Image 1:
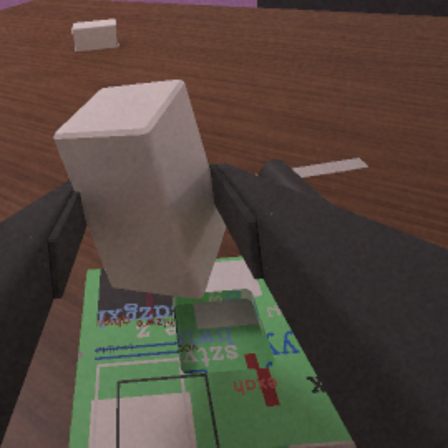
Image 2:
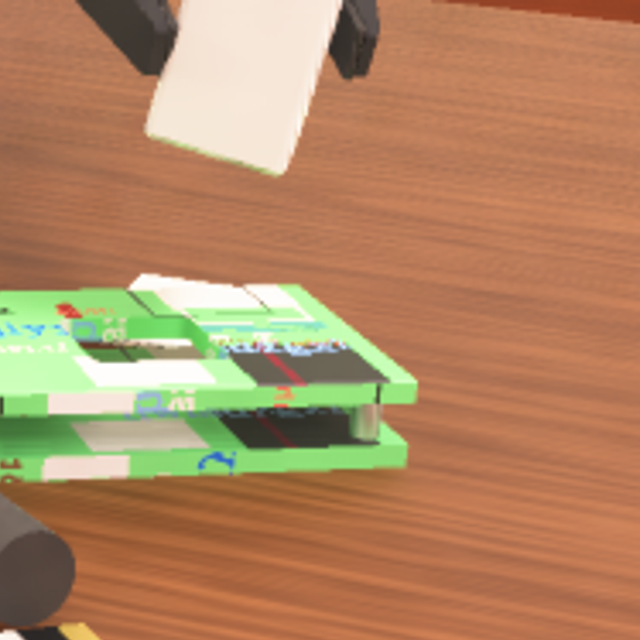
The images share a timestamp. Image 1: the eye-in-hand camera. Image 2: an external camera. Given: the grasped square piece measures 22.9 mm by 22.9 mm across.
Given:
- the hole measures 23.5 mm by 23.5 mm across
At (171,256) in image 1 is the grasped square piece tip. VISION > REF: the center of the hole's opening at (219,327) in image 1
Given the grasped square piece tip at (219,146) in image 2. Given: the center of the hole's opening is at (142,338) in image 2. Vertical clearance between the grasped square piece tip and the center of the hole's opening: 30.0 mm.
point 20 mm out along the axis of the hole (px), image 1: (216,269)
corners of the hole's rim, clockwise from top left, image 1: (171,295), (250,288), (276,367), (181,375)
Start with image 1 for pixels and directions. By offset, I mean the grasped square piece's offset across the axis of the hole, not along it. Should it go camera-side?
No.
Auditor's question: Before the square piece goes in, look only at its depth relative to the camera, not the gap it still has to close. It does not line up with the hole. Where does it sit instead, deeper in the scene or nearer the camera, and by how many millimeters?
Nearer the camera, 6.0 mm
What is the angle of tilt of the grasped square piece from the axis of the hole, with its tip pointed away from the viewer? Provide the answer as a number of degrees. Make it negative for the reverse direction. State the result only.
-1
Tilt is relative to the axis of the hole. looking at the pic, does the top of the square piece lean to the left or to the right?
left
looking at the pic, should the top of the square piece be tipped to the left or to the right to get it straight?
right
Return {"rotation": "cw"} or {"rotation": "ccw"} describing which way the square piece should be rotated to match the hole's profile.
{"rotation": "ccw"}
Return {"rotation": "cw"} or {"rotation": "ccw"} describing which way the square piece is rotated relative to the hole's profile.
{"rotation": "cw"}
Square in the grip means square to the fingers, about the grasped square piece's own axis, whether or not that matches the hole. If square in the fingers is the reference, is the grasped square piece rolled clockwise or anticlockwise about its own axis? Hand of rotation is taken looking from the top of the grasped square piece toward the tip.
clockwise
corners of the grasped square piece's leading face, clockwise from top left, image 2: (164,116), (287,154), (276,177), (147,136)
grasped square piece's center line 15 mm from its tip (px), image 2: (248,52)
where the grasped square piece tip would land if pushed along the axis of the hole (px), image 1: (178,348)
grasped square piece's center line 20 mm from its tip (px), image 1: (147,186)
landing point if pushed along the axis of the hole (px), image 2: (200,328)
